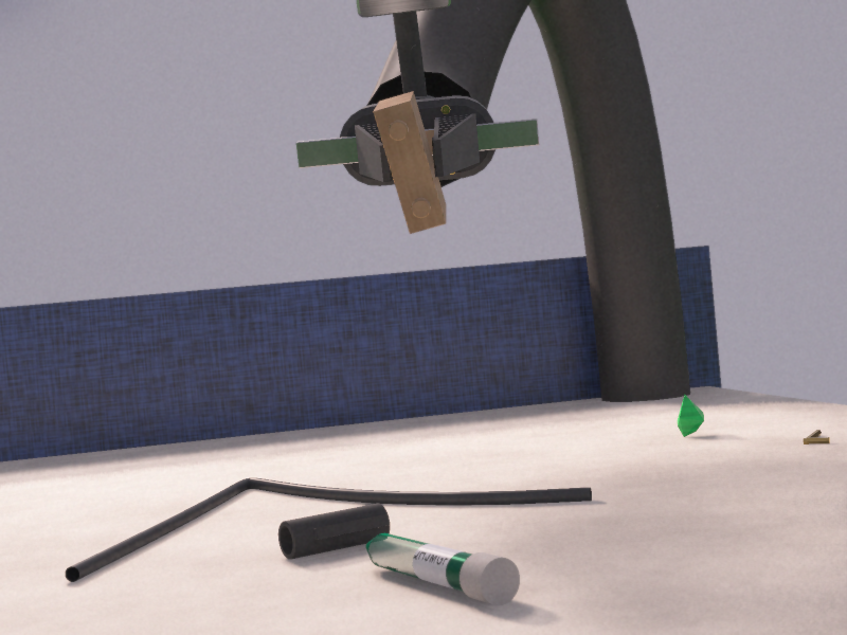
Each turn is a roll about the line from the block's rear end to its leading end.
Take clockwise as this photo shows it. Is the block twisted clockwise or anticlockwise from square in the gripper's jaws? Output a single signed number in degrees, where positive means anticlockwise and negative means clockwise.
11
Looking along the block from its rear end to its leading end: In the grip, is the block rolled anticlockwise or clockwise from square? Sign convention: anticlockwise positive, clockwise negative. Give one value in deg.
-11
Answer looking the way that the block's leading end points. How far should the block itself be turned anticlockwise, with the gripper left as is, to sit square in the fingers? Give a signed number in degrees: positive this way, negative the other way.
11
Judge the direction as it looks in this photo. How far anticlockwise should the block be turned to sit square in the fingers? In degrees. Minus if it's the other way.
-11
